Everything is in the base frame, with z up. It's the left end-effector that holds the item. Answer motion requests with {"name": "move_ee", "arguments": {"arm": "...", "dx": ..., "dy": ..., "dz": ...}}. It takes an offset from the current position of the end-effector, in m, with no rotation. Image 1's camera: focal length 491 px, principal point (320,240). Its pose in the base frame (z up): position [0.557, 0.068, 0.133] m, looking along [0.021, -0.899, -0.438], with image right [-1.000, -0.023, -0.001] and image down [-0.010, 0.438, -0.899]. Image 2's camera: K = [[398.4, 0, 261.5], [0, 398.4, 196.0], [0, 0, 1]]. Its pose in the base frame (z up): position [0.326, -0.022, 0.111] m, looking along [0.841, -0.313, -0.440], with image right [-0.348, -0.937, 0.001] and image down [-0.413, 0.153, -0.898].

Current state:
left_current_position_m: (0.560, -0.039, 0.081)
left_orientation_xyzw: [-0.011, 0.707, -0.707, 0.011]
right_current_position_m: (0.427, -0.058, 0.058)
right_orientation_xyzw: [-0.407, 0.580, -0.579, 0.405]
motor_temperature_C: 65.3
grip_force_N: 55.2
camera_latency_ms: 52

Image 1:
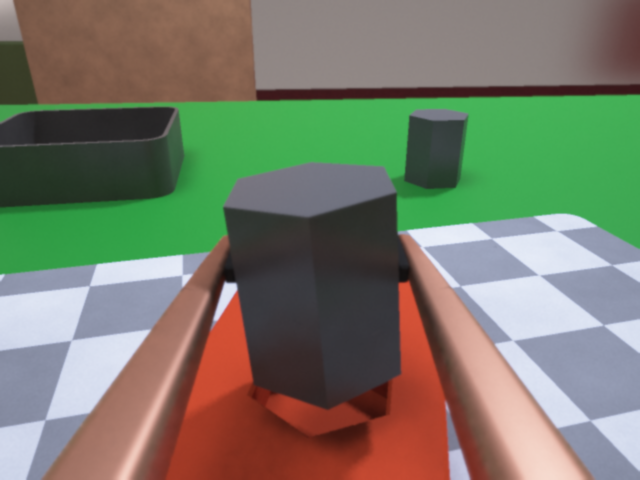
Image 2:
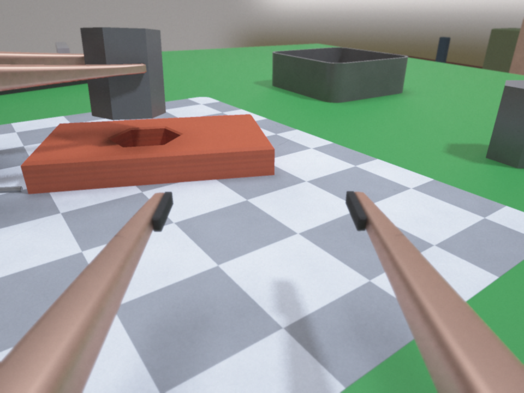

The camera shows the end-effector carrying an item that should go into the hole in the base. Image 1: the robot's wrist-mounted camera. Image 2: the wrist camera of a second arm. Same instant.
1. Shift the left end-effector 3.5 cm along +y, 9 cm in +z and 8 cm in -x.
{"name": "move_ee", "arguments": {"arm": "left", "dx": -0.080, "dy": 0.035, "dz": 0.090}}
